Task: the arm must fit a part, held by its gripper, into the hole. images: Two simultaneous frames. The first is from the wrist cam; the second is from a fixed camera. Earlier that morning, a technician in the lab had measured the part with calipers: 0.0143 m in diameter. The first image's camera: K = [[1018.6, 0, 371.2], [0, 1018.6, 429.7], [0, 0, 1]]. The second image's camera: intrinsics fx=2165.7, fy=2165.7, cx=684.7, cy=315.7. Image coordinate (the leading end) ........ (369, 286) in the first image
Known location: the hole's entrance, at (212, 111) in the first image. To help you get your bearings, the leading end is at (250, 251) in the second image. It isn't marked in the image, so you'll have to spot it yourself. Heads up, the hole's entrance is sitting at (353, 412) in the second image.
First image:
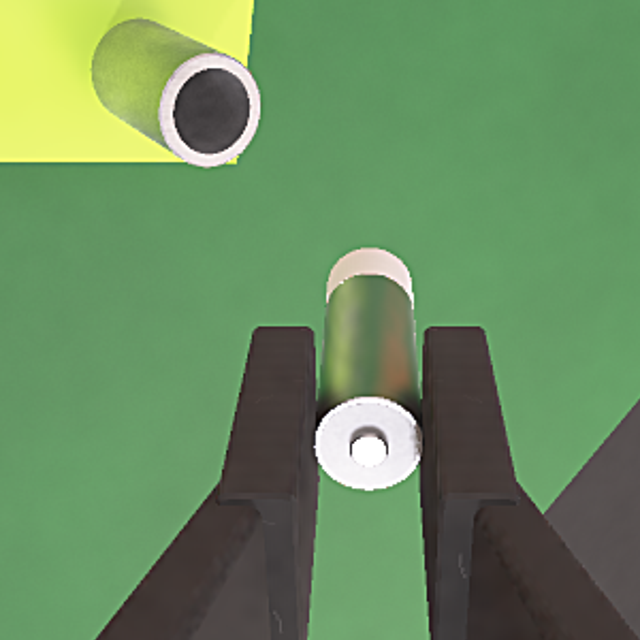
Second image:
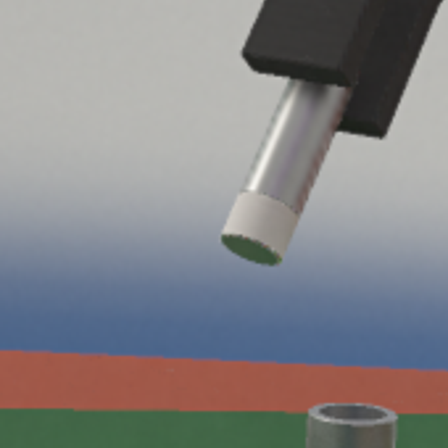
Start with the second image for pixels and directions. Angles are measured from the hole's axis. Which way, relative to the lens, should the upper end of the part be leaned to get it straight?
Toward the lens
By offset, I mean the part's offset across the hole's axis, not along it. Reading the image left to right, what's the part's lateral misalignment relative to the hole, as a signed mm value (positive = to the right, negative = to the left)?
-24.7 mm
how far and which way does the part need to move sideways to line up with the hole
24.7 mm right
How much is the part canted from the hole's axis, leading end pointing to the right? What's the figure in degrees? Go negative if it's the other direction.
-17
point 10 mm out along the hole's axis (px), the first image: (239, 126)
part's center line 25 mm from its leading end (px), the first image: (369, 355)
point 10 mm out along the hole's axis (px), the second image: (356, 369)
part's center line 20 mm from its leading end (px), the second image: (283, 173)
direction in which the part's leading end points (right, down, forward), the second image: [-0.30, 0.88, -0.37]
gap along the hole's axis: 34.7 mm
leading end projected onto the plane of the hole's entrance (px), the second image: (241, 404)
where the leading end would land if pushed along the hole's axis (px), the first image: (269, 220)
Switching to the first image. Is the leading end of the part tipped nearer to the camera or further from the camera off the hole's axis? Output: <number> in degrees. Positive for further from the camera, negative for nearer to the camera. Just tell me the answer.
+29
